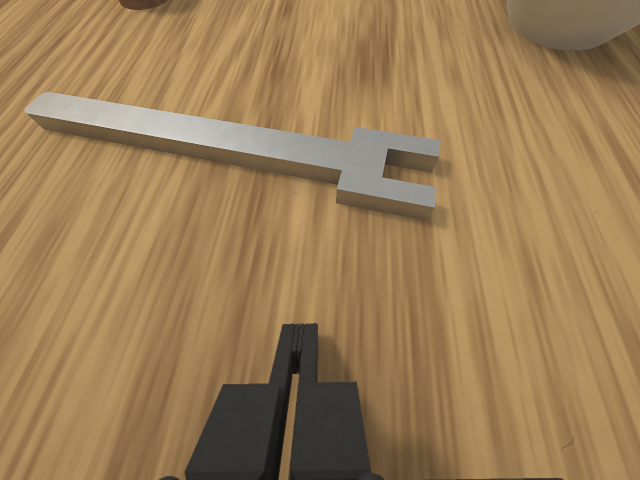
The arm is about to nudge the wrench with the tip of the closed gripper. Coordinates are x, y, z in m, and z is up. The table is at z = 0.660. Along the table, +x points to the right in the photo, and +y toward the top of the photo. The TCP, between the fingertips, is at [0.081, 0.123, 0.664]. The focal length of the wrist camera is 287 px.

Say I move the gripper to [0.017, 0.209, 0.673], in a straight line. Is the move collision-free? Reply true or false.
true

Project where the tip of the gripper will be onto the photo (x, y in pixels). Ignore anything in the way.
[181, 159]

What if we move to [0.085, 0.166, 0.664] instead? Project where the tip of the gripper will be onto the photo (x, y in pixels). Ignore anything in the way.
[312, 239]

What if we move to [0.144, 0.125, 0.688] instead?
[489, 314]

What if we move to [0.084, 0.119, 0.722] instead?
[293, 304]

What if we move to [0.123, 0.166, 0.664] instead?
[394, 239]
